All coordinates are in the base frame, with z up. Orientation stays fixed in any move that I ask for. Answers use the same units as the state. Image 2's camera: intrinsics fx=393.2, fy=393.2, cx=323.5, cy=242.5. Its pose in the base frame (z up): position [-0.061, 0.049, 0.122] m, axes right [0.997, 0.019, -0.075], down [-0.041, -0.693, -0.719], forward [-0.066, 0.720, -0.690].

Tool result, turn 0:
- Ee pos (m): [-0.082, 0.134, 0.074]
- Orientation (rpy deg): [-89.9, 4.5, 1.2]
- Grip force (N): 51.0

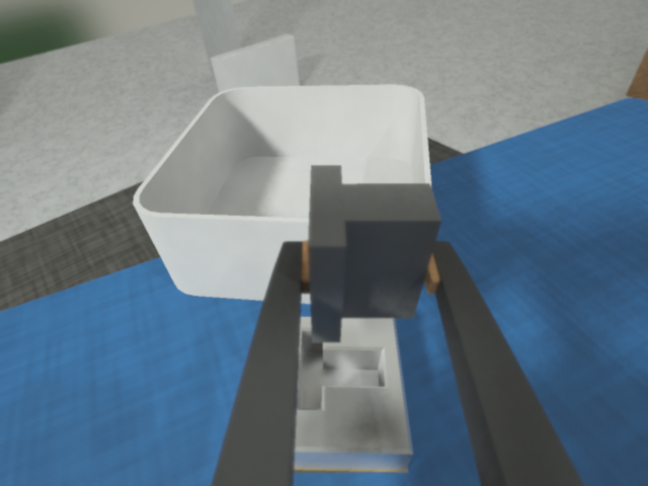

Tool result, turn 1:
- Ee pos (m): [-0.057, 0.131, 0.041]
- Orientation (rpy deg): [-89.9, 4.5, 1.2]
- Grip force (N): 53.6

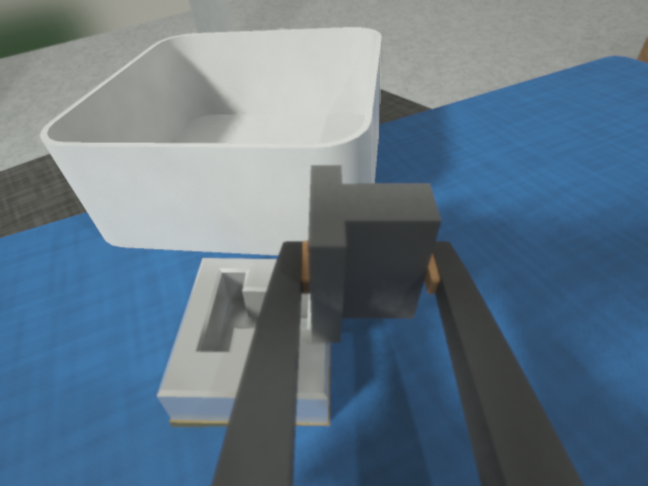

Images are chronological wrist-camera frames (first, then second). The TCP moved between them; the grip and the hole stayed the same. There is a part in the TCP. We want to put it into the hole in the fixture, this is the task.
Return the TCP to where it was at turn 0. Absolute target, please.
[-0.082, 0.134, 0.074]
